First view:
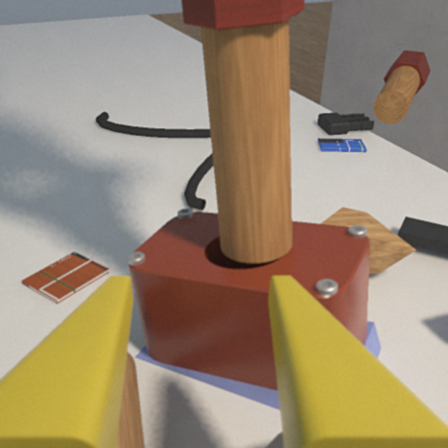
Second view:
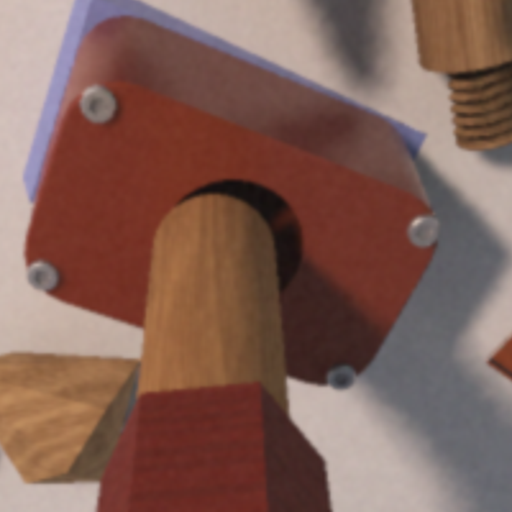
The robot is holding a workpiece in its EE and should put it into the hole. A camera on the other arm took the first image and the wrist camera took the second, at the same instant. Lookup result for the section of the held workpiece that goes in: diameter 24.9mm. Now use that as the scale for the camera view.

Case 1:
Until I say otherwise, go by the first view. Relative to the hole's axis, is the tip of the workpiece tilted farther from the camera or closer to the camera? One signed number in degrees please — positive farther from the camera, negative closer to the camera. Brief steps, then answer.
If it were straight, the workpiece would be seen about 62° from end-on
It's seen about 60° from end-on
Its tail end leans 62 - 60 = 2° closer to the camera, so its tip points farther from the camera
Final answer: 2

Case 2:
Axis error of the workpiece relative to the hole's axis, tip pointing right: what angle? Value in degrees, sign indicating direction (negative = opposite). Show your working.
Tip at x=256, y=244
50 mm back along its center line: x=248, y=102
If it were straight, that would be at x=244, y=100
The difference has a component of 3.8 px right
At about 3.29 px/mm, that's 3.8 / 3.29 = 1.2 mm
Its tail end leans asin(1.2 / 50) = 1° that way, so its tip points left
Final answer: -1
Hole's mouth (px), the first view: x=245, y=248
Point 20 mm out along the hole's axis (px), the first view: x=240, y=195
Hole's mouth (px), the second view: x=232, y=248
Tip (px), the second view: x=213, y=253
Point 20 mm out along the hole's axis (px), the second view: x=235, y=297
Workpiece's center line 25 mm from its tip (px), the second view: x=213, y=312
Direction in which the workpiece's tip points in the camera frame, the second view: [0.00, -0.64, 0.77]
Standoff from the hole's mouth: 0.9 mm
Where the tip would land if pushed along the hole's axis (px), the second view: x=213, y=251
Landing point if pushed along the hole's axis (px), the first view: x=256, y=246
